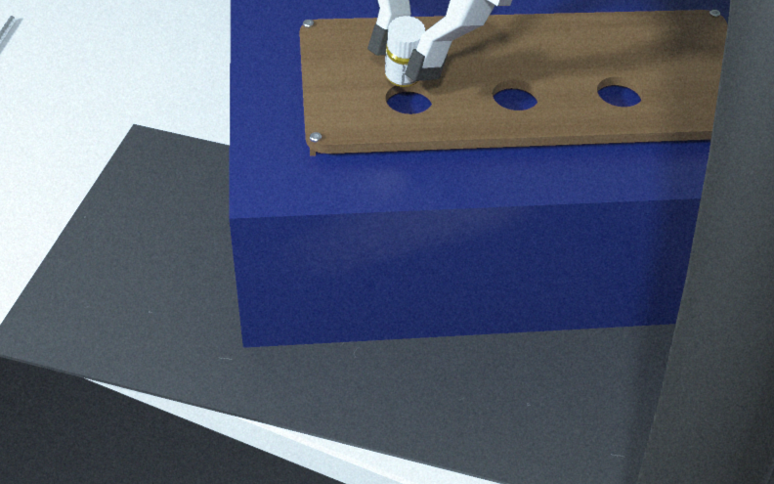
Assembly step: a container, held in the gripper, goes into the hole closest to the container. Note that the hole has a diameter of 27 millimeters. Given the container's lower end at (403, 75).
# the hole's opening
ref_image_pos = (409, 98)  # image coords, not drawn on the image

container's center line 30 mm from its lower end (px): (406, 37)
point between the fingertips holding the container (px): (403, 64)
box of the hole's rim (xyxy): [385, 83, 433, 114]
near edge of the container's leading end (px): (402, 86)
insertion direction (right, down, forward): [-0.05, 0.67, 0.74]
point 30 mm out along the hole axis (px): (411, 56)
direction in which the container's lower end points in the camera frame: [-0.08, 0.56, 0.83]
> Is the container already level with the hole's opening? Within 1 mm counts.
no
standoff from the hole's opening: 13.0 mm
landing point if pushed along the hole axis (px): (402, 93)
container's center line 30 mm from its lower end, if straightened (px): (405, 31)
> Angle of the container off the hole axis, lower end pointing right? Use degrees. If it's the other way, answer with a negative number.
-1
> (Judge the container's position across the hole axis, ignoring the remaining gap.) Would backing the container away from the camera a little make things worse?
Yes
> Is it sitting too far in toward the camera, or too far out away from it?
Too far out away from it
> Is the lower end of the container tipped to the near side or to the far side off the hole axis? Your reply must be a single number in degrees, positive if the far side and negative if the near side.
8
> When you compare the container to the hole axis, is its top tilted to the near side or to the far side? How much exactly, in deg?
near side, 8°
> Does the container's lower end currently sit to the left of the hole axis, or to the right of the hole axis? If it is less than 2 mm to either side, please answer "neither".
left
